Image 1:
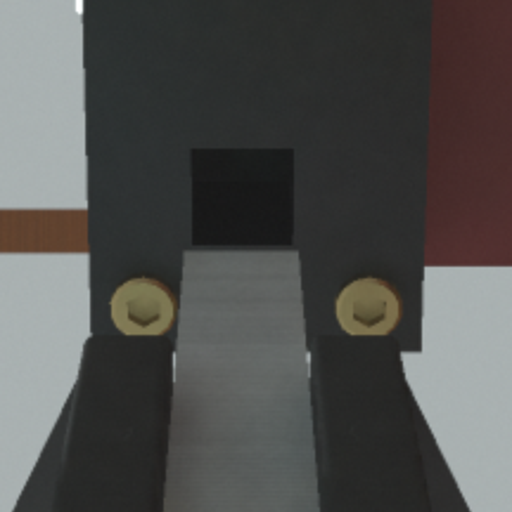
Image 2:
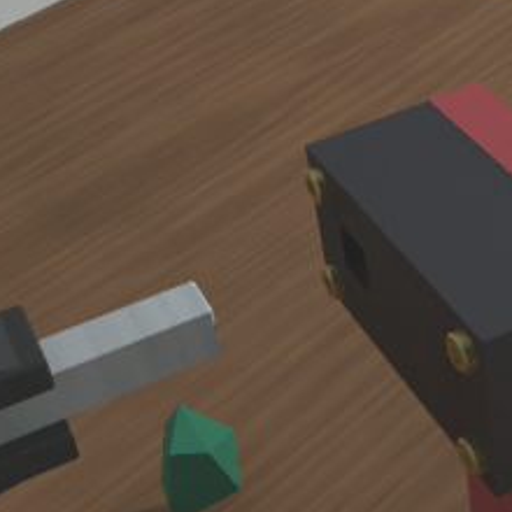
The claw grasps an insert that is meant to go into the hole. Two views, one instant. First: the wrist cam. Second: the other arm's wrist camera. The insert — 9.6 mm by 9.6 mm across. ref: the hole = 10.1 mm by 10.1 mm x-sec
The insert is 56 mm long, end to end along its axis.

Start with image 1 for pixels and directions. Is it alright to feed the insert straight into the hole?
Yes. It's lined up and straight, so guide it straight in.
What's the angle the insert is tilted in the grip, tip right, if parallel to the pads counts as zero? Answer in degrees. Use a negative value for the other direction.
0.0
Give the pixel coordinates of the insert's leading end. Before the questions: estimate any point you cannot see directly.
[241, 301]
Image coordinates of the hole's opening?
[242, 197]
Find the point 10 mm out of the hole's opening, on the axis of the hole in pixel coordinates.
[242, 231]
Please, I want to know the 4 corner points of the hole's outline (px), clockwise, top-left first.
[191, 149], [294, 149], [293, 245], [192, 245]
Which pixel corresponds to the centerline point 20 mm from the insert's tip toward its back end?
[241, 400]
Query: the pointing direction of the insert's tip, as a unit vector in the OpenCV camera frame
[0.00, -0.32, 0.95]
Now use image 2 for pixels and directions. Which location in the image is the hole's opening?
[354, 258]
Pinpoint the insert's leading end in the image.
[208, 316]
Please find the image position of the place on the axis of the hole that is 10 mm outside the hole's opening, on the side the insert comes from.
[304, 278]
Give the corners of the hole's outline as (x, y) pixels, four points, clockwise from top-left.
[339, 222], [363, 250], [370, 295], [346, 265]
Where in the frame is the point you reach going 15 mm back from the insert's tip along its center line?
[125, 349]
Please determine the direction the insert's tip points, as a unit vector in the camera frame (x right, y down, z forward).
[0.88, -0.34, 0.34]
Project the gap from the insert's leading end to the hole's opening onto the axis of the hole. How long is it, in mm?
28 mm
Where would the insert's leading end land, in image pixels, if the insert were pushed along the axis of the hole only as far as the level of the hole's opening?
[354, 258]
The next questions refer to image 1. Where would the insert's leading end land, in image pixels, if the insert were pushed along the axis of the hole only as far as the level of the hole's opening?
[241, 197]
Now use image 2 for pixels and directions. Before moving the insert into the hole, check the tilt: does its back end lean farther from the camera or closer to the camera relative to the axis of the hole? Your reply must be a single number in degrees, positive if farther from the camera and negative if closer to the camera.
0.0
